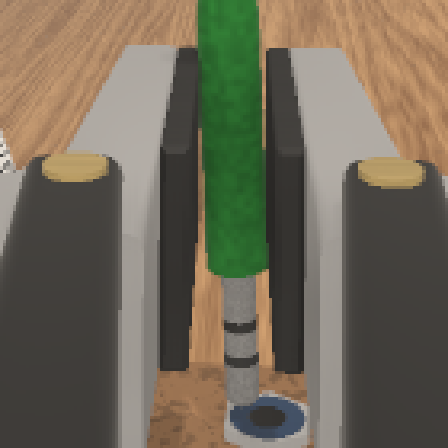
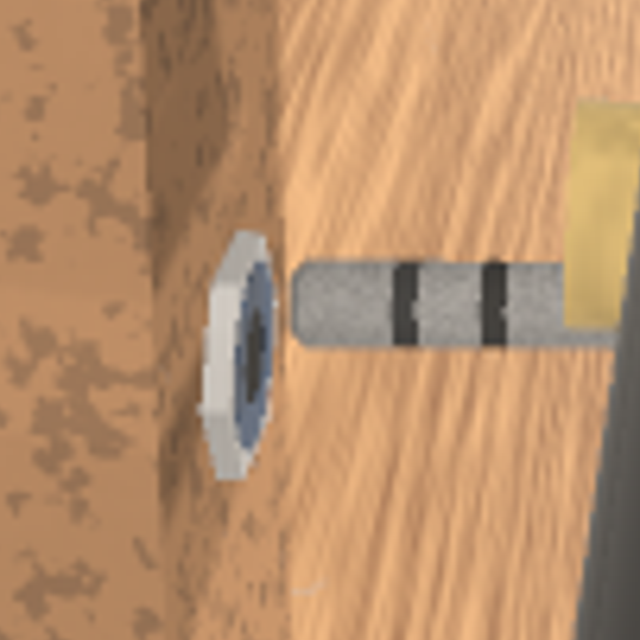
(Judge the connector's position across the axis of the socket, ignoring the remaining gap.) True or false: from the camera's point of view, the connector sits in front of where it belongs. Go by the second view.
True
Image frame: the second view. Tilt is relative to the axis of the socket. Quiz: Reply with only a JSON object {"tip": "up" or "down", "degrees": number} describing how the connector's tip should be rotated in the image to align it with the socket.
{"tip": "up", "degrees": 2}
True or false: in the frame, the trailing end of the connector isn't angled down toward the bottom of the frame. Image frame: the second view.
True
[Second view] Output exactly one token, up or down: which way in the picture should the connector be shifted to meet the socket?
down
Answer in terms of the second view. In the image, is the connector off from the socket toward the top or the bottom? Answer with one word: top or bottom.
top
